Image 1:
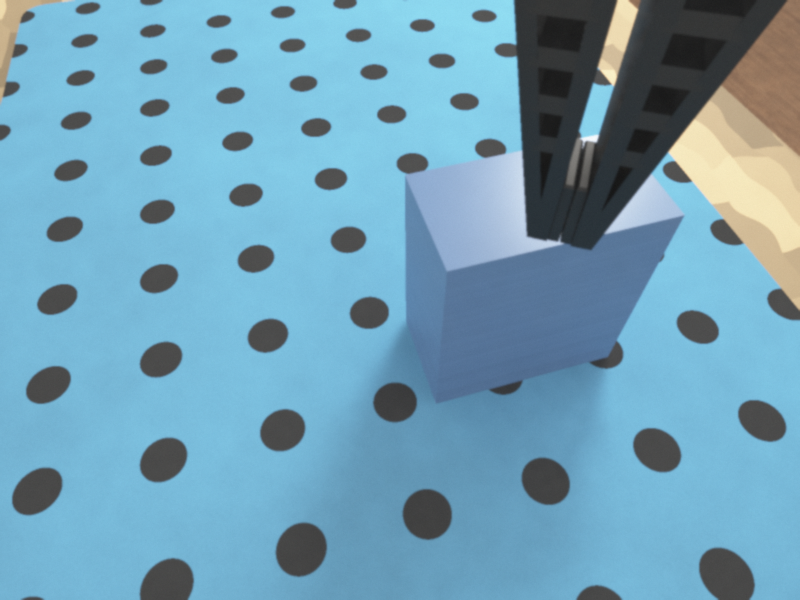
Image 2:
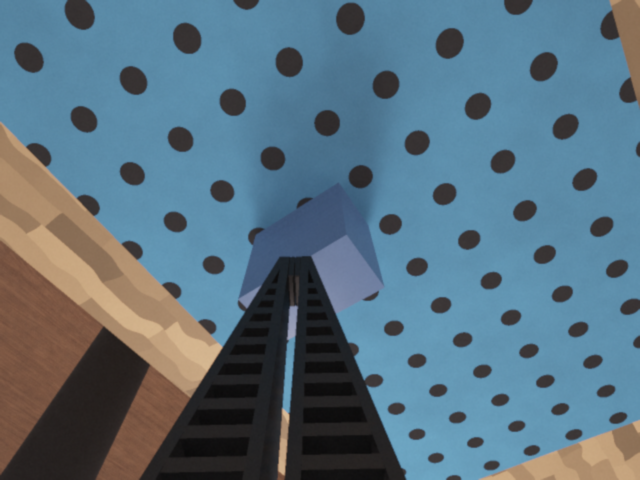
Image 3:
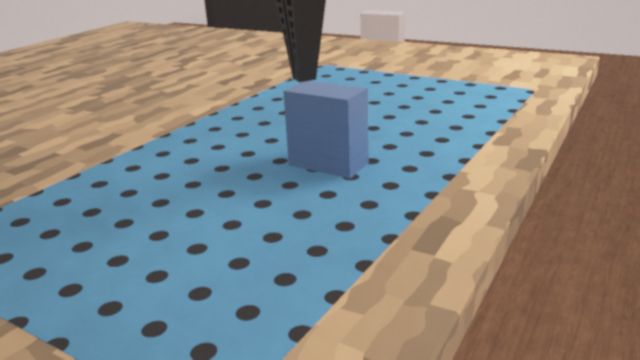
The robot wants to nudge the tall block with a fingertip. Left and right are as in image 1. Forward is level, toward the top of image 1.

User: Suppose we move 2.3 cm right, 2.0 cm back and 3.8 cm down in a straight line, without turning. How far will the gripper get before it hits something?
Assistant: All the way
